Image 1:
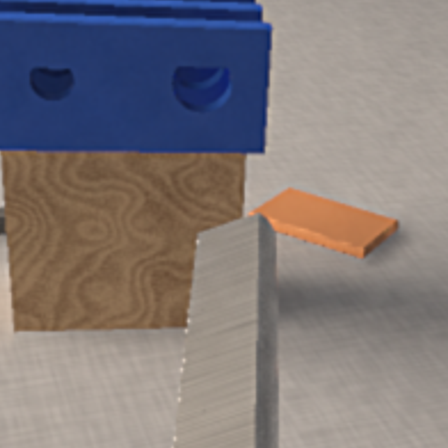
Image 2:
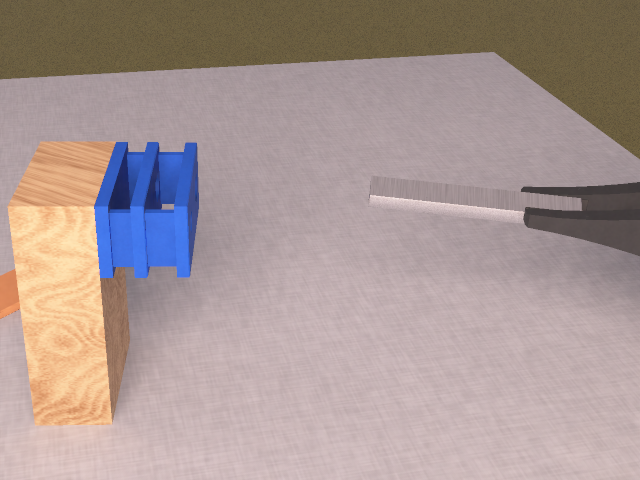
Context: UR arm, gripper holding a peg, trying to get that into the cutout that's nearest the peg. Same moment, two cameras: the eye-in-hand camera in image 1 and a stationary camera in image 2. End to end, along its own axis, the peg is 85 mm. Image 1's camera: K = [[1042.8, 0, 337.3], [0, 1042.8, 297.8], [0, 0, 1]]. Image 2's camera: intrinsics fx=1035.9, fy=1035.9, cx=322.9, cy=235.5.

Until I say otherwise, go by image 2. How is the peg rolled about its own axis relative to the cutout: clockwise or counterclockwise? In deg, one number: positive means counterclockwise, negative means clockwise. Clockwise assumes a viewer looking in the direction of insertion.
25
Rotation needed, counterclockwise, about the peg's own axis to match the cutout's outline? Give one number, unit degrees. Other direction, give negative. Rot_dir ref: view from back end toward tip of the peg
-25
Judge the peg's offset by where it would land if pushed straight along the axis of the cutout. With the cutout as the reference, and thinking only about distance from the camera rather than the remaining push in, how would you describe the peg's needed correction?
Closer to the camera
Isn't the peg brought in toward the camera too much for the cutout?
No
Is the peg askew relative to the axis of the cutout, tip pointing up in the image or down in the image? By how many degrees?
Up, 6°
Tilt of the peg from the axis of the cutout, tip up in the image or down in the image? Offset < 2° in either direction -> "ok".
Up
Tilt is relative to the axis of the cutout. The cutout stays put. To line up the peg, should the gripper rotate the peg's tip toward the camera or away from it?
Rotate the tip 6° toward the camera.
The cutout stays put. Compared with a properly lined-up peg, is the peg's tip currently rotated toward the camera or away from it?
The tip is rotated 6° away from the camera.
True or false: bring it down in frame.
False
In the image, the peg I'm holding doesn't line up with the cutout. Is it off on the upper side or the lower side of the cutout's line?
lower
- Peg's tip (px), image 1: (237, 240)
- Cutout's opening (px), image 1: (202, 84)
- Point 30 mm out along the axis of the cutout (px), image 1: (215, 135)
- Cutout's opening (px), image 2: (196, 185)
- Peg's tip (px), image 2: (369, 191)
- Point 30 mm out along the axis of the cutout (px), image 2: (271, 185)
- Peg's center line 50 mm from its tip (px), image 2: (493, 204)
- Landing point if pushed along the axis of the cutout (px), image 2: (196, 190)
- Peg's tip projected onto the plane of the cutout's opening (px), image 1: (202, 94)
